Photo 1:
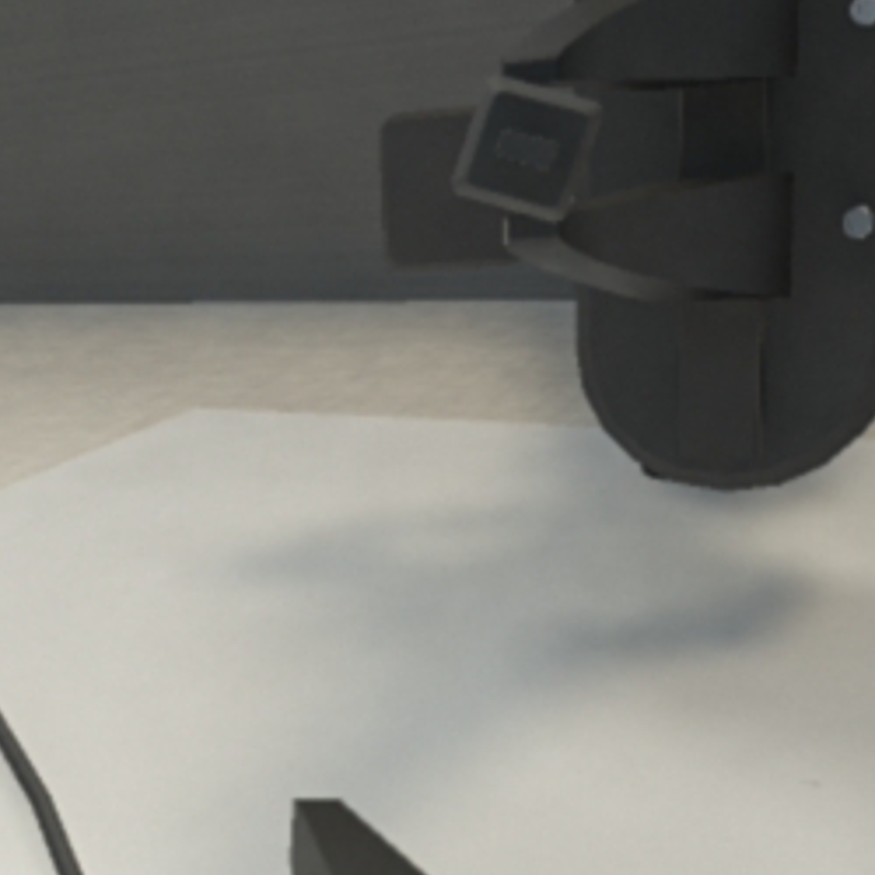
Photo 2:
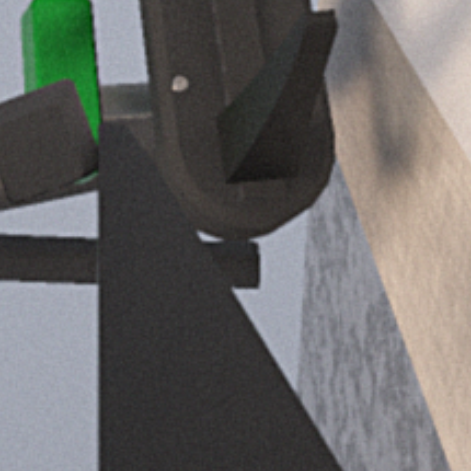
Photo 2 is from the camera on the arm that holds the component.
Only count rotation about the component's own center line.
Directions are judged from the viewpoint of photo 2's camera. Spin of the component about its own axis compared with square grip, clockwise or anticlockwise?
Anticlockwise

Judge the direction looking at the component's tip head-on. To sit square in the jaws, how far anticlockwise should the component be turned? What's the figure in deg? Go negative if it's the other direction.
21

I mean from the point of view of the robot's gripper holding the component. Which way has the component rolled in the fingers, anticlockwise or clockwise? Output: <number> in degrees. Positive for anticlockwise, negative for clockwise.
21
